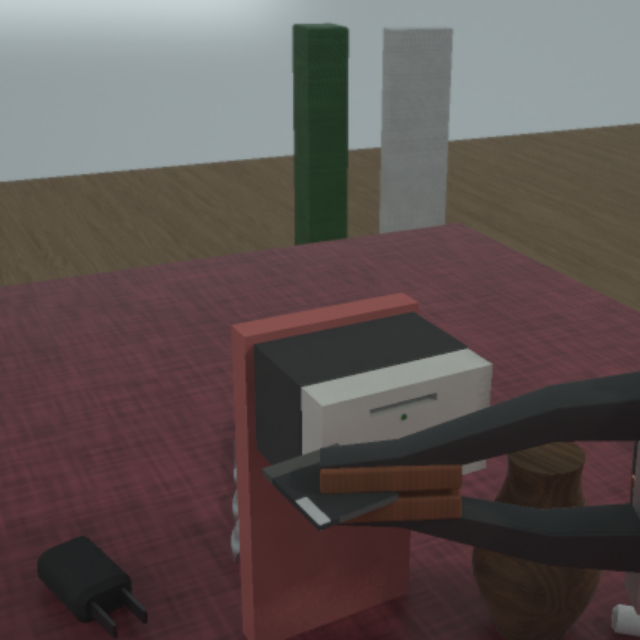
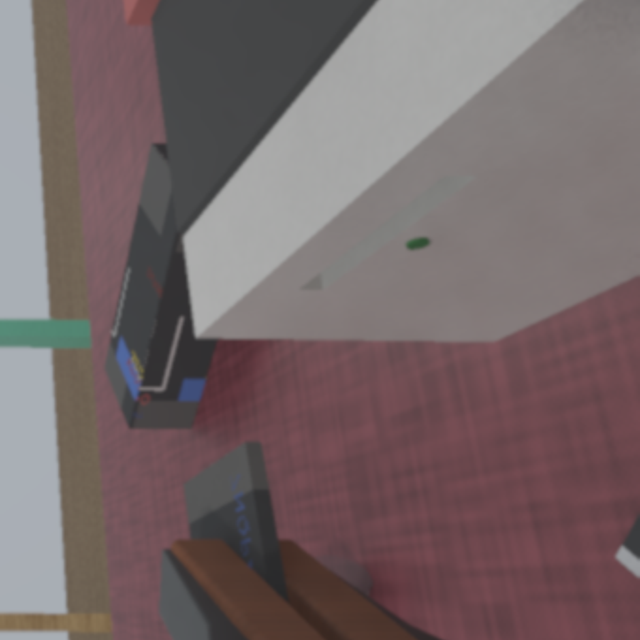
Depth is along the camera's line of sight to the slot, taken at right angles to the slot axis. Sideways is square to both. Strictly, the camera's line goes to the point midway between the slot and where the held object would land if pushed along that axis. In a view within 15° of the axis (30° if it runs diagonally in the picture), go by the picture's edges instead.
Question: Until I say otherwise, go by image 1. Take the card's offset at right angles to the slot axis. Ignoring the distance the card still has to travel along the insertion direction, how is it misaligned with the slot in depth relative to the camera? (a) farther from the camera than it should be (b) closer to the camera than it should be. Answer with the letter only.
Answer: b
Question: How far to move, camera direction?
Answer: 27.8 mm away from the camera.
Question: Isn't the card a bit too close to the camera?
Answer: Yes
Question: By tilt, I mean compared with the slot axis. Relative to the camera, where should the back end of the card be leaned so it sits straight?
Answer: Toward the camera
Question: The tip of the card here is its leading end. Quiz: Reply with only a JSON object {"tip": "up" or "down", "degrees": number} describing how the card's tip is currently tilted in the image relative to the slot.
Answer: {"tip": "down", "degrees": 2}
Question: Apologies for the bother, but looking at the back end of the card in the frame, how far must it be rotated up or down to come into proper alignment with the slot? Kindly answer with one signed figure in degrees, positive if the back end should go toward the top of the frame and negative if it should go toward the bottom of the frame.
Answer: -2°
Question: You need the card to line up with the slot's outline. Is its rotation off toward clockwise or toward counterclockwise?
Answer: It's off toward counterclockwise.
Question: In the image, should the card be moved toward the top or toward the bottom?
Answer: Top
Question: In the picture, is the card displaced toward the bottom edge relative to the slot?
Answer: Yes
